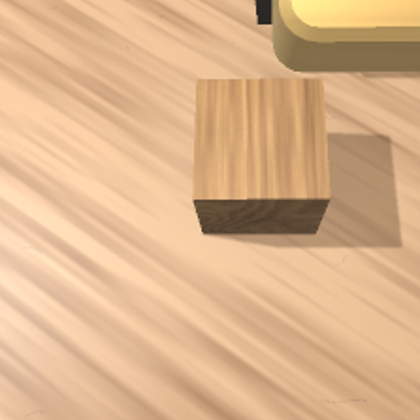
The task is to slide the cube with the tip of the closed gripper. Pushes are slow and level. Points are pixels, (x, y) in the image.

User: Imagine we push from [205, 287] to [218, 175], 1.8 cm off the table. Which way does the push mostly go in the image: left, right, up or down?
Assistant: up

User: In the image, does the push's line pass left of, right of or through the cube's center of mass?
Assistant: Left of it

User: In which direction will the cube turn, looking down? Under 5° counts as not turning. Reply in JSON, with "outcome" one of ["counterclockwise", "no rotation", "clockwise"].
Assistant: {"outcome": "clockwise"}
